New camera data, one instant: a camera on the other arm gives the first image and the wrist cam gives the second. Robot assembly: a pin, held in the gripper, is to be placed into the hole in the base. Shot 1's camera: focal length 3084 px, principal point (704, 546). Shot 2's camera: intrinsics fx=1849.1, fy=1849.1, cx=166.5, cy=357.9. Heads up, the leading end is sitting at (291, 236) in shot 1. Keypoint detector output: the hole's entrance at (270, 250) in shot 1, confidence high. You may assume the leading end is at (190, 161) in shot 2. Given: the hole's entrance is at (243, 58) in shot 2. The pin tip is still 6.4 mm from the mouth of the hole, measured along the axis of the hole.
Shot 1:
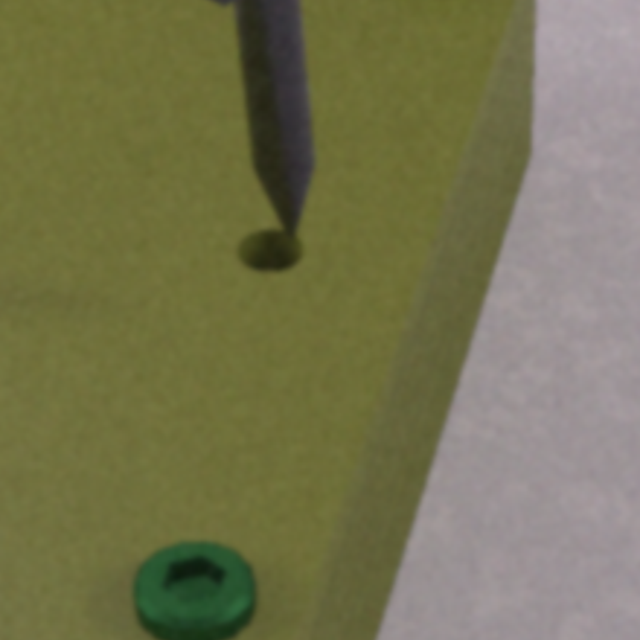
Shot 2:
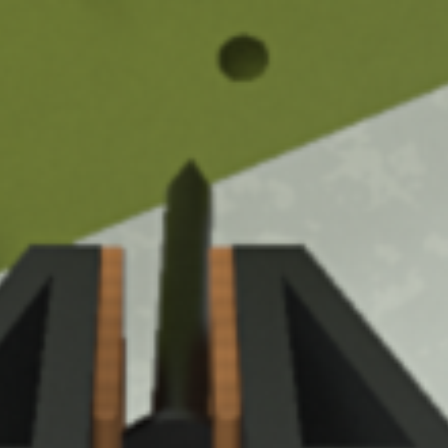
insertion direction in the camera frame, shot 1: [-0.06, 0.70, 0.71]
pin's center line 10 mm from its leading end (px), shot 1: (276, 90)
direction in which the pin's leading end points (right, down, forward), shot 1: [-0.01, 0.69, 0.72]
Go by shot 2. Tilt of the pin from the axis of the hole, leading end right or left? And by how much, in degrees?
right, 2°
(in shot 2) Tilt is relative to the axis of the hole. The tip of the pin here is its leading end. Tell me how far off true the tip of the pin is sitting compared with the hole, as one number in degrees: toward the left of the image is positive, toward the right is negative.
-2°
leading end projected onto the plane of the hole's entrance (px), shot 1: (295, 323)
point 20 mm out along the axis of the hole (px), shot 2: (253, 196)
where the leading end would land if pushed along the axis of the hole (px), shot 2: (190, 120)
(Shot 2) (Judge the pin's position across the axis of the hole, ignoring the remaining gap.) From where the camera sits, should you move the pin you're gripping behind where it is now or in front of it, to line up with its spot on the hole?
In front
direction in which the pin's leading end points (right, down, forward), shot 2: [0.03, -0.55, 0.83]
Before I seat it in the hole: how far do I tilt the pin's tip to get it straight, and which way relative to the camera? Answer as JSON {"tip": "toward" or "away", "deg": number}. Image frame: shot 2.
{"tip": "toward", "deg": 2}
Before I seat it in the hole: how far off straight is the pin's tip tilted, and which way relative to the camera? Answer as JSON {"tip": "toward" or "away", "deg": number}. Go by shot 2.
{"tip": "away", "deg": 2}
